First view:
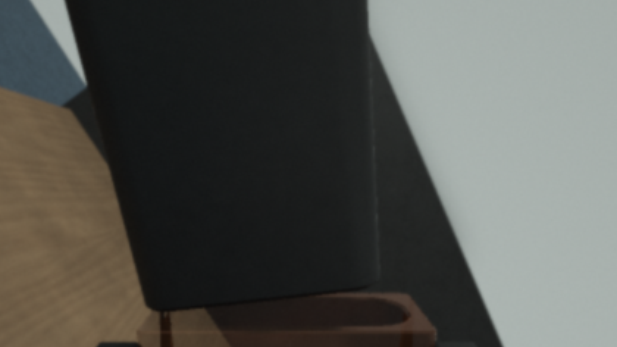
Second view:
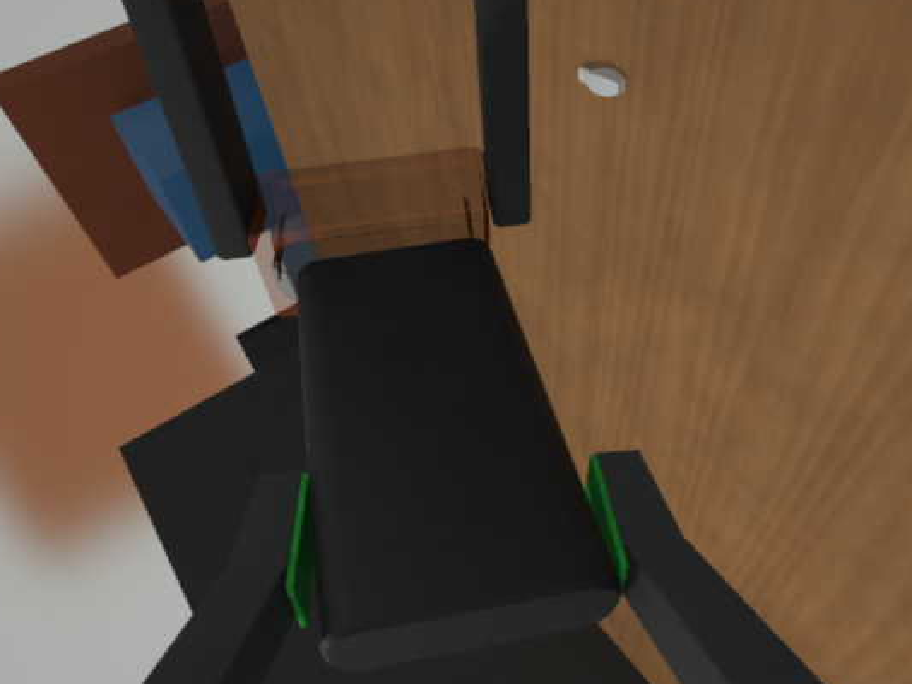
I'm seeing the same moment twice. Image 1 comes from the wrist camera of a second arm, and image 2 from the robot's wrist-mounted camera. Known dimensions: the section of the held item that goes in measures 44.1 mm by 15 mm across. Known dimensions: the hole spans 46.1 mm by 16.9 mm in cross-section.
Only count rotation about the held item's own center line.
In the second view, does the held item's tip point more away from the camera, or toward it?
Away
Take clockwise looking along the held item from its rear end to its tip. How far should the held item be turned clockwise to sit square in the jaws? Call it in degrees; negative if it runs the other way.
0
